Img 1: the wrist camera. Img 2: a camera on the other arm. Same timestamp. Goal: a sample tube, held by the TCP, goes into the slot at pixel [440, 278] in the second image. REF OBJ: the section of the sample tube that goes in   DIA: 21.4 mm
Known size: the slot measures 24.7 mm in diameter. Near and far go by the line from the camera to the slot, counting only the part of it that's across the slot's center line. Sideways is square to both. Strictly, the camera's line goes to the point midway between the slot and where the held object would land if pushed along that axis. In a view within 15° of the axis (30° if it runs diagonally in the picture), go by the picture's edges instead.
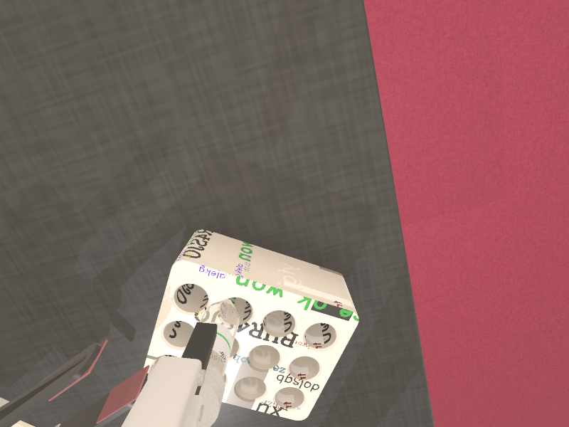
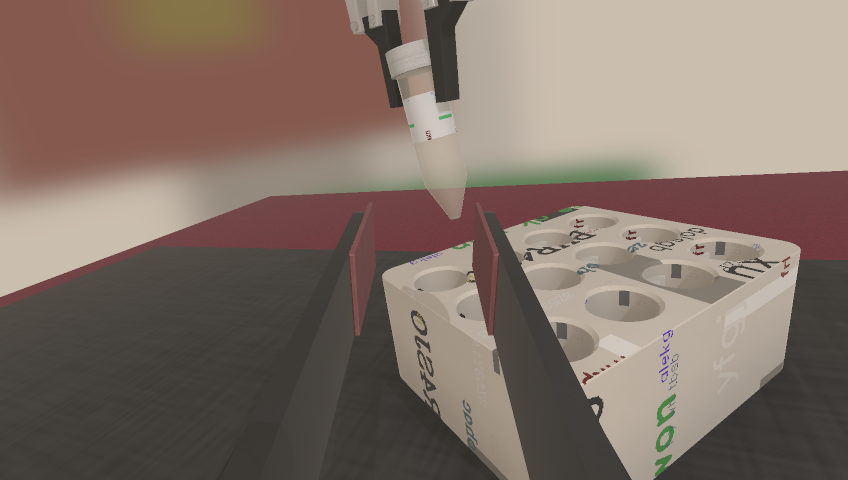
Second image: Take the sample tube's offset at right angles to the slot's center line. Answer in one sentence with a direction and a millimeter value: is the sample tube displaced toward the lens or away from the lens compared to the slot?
It is displaced 30.2 mm away from the lens.

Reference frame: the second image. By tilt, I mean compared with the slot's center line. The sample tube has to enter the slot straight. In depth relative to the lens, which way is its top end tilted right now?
Away from the lens

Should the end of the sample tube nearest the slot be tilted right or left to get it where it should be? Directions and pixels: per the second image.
left

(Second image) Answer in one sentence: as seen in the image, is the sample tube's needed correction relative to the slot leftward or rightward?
Its needed correction is leftward.
